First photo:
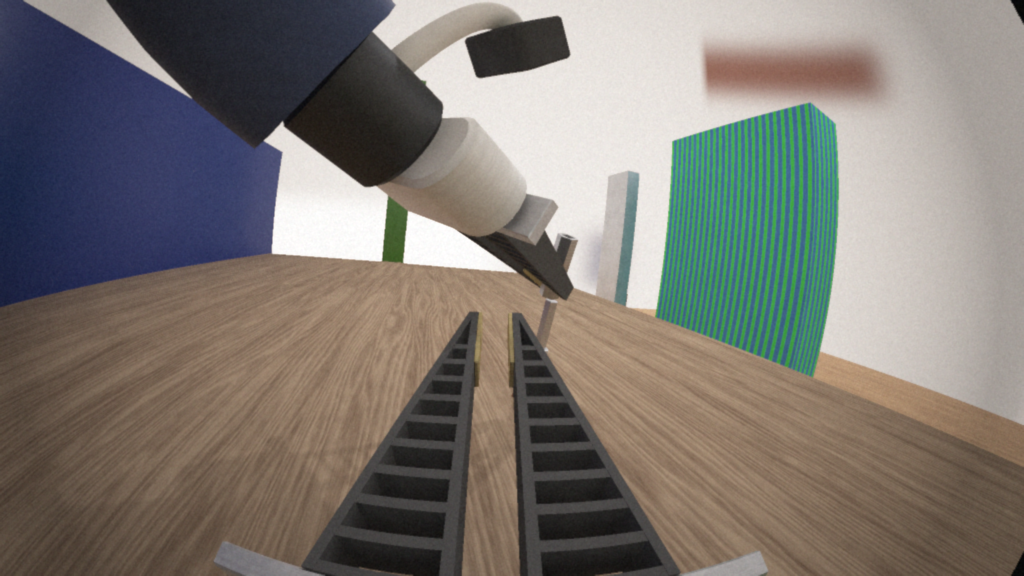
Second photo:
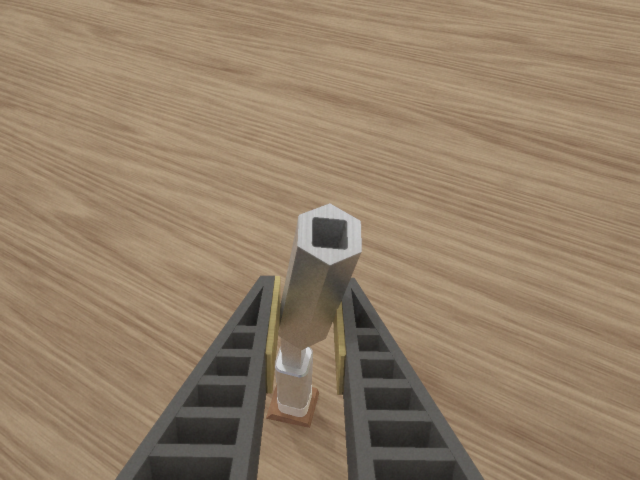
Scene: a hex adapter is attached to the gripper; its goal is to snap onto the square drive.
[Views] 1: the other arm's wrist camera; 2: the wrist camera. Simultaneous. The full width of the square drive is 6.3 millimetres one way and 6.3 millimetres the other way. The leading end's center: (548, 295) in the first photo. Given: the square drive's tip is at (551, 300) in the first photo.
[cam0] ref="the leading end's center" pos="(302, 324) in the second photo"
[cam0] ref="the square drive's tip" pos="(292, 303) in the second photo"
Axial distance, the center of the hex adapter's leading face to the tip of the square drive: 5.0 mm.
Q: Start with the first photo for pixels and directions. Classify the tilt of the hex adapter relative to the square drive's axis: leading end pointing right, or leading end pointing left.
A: Left
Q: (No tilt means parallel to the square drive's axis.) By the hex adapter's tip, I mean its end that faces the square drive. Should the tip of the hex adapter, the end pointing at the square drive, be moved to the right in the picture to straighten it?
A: Yes
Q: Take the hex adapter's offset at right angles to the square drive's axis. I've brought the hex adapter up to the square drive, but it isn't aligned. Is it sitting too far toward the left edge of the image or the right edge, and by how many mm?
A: The left edge, 3 mm
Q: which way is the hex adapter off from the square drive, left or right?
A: left
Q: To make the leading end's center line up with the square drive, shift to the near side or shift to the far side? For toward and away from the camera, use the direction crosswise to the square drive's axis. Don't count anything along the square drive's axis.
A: Far side
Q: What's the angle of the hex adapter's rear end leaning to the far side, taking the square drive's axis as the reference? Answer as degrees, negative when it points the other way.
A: -6
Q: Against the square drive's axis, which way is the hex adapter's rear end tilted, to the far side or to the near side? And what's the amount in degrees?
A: 6° to the near side
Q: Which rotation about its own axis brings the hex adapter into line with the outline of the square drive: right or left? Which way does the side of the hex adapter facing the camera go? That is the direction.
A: Left
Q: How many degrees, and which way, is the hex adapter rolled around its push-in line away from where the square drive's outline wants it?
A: 14° counterclockwise.
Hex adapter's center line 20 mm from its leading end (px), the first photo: (557, 268)
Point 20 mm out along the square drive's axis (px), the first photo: (558, 272)
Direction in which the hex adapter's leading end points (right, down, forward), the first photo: [-0.25, 0.89, 0.39]
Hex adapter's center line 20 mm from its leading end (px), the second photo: (313, 287)
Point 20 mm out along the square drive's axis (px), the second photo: (291, 263)
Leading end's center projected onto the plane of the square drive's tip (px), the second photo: (302, 333)
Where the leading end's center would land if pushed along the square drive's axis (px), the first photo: (546, 302)
